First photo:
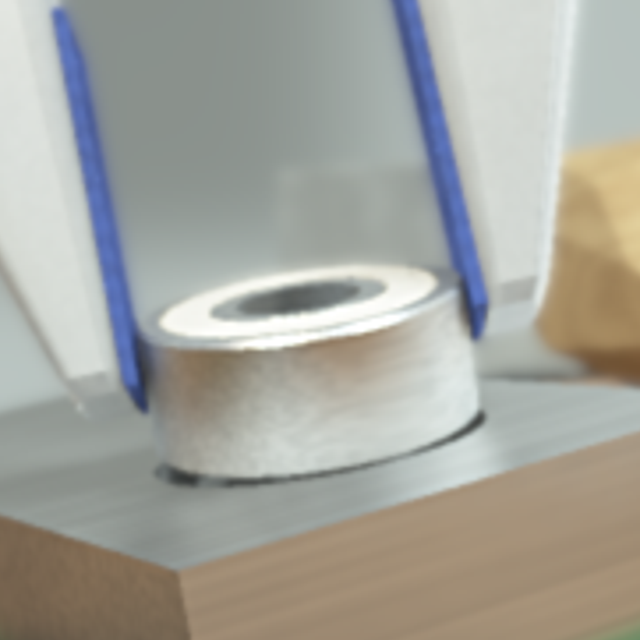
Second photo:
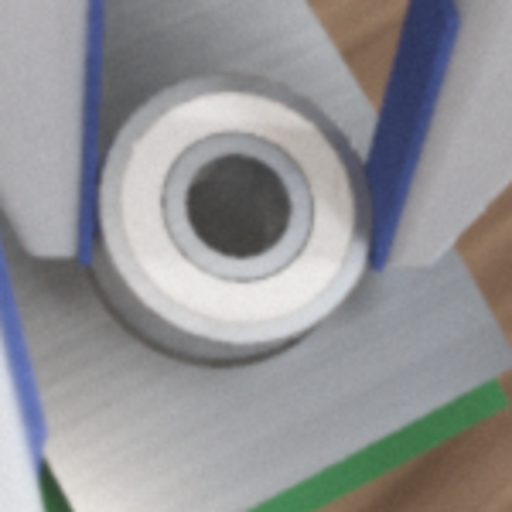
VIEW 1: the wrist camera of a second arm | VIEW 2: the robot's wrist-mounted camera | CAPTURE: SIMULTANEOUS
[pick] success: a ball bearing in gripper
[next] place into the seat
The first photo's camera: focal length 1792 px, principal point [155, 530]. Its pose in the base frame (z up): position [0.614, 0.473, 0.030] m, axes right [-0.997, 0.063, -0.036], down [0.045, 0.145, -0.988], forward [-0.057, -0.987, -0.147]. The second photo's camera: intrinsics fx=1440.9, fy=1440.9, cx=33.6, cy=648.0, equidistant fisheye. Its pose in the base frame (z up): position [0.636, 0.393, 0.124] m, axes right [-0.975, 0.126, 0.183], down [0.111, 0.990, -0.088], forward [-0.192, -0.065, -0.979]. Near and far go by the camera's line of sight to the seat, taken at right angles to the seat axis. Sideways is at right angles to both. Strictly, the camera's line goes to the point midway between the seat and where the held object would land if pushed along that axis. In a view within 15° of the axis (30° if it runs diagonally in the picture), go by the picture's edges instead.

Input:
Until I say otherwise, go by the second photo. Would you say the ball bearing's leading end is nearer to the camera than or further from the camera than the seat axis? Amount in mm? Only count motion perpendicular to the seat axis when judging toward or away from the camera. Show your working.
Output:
The second photo: leading end at [217, 227], seat at [215, 236]
The first photo: leading end at [315, 423], seat at [318, 442]
Let g be the gap along the axis, d the offset away from the second photo's camera, and s the offset to the right in the second photo
s ≈ -0.2 mm
In the second photo it looks 0.7 mm out along the axis: 0.33 g + 0.94 d = 0.7
In the first photo it looks 1.3 mm out along the axis: 0.98 g + 0.16 d - 0.09 s = 1.3
Solving: g = 1.3 mm, d = 0.3 mm
=> further, 0.3 mm

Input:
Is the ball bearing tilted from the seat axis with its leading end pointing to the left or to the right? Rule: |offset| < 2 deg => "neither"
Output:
left

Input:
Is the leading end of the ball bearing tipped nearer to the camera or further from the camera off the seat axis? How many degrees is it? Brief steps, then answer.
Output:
If it were straight, the ball bearing would be seen about 20° from end-on
It's seen about 16° from end-on
Its back end leans 20 - 16 = 4° nearer to the camera, so its leading end points further from the camera
=> further, 4 deg
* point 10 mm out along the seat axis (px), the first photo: [293, 295]
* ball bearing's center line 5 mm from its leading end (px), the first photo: [304, 350]
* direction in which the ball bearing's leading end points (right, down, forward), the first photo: [0.16, 0.94, 0.31]
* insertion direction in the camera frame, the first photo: [0.19, 0.96, 0.21]
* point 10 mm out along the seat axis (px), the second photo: [236, 198]
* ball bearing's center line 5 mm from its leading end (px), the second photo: [229, 215]
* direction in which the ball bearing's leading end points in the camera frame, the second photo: [-0.06, -0.09, 0.99]
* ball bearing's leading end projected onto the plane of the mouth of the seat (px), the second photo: [215, 232]
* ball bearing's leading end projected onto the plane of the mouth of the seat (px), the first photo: [318, 441]
